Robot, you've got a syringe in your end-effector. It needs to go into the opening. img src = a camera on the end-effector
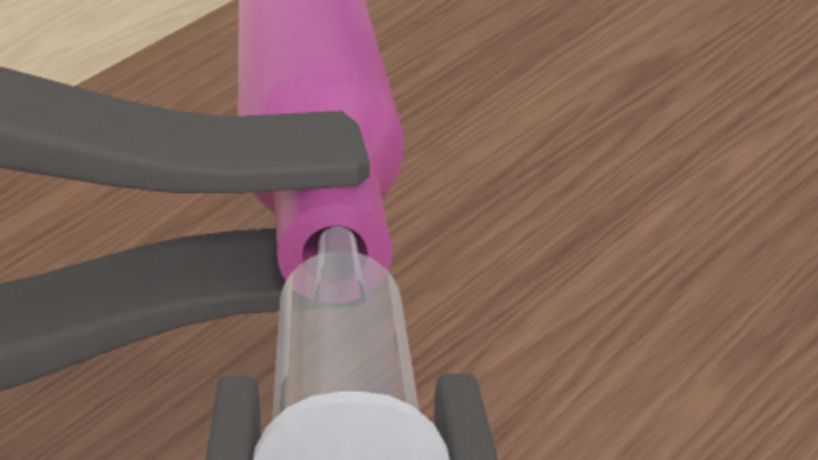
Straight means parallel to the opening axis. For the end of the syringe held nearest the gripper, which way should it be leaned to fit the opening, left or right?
right

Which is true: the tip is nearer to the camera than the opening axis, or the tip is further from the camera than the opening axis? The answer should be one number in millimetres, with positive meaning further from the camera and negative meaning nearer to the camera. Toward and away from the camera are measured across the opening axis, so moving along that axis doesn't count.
-2

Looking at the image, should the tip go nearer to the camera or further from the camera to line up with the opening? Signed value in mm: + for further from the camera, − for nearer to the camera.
2

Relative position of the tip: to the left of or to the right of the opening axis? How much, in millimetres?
Right, 1 mm

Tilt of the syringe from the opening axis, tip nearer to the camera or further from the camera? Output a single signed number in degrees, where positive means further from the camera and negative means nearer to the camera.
8.5

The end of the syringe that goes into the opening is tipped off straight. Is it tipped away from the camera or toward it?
away

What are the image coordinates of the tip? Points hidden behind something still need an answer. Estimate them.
(337, 243)

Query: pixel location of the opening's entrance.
(334, 254)

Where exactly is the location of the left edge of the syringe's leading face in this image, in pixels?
(319, 245)

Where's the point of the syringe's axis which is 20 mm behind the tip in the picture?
(340, 314)

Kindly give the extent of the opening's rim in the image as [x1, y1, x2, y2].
[302, 225, 367, 282]

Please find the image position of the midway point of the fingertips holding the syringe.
(347, 453)

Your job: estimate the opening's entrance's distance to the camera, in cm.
15.2 cm

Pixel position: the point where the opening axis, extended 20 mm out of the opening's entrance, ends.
(347, 348)

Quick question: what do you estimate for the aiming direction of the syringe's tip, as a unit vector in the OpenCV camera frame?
[0.02, -0.25, 0.97]

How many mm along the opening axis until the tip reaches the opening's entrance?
1 mm

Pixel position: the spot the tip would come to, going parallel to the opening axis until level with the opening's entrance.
(337, 241)

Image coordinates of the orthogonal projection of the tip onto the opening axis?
(335, 256)
